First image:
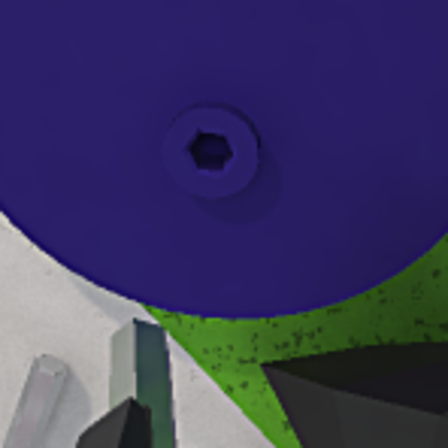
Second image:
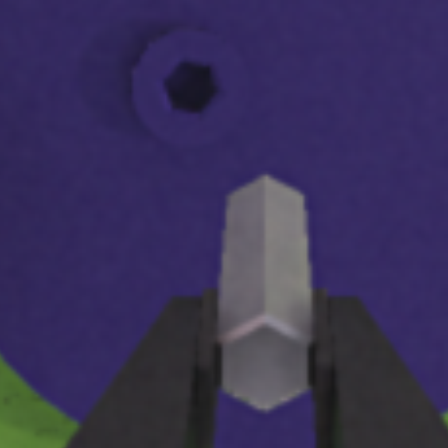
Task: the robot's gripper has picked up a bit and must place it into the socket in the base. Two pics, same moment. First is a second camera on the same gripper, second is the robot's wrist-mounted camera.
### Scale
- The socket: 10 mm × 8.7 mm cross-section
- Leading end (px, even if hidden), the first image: (139, 342)
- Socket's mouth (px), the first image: (210, 153)
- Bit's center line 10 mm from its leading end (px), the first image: (141, 378)
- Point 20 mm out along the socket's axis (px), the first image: (197, 188)
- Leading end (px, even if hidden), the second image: (265, 213)
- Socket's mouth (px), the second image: (190, 88)
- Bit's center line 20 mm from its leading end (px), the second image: (265, 292)
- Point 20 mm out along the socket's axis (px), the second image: (199, 104)
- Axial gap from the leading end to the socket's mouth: 8.79 cm
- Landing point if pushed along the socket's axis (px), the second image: (199, 101)
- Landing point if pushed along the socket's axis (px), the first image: (214, 141)

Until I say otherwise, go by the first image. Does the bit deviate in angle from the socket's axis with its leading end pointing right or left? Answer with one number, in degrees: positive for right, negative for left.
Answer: -11

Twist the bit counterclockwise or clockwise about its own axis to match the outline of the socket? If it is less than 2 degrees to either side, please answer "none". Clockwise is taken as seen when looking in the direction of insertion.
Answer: Counterclockwise

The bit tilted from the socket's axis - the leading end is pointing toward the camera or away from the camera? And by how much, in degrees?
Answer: 3 degrees away

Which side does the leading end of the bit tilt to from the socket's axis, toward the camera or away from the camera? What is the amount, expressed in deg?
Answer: 3 degrees away

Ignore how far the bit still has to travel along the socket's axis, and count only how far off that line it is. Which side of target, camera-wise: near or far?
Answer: Near.

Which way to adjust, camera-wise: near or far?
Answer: Far.

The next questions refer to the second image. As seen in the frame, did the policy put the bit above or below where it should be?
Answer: Below

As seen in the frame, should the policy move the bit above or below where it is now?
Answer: Above

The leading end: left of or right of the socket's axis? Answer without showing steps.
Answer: Right
